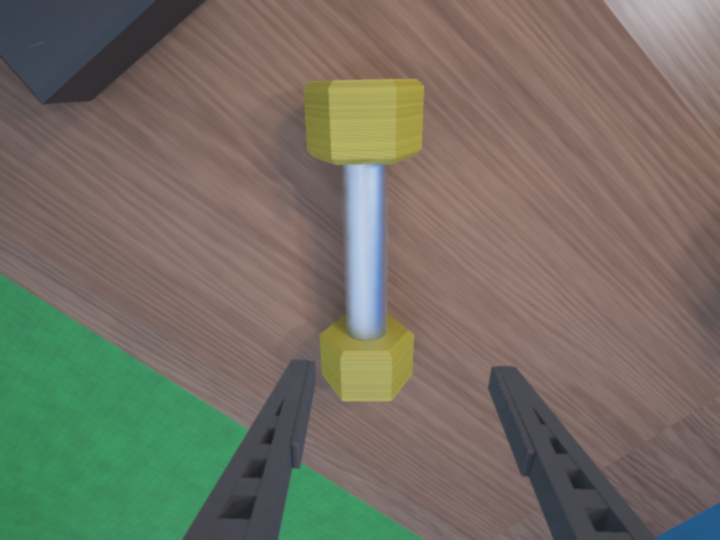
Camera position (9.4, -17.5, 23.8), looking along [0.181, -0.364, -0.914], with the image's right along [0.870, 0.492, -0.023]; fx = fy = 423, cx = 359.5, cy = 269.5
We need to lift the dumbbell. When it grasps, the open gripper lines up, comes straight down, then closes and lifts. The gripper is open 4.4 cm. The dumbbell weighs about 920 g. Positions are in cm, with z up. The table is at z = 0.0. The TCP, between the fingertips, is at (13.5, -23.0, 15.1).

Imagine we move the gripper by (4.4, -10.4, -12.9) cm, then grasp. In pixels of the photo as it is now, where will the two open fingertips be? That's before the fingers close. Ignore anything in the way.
(327, 387) and (396, 389)

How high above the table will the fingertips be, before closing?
2.1 cm

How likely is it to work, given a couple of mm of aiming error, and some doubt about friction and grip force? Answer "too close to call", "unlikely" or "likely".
unlikely

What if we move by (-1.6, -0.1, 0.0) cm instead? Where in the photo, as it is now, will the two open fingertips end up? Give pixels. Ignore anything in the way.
(255, 345) and (433, 350)

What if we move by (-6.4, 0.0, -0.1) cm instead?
(69, 253) and (260, 258)

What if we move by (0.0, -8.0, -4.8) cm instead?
(243, 433) and (346, 437)

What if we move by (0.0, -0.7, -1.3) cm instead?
(310, 359) and (463, 364)
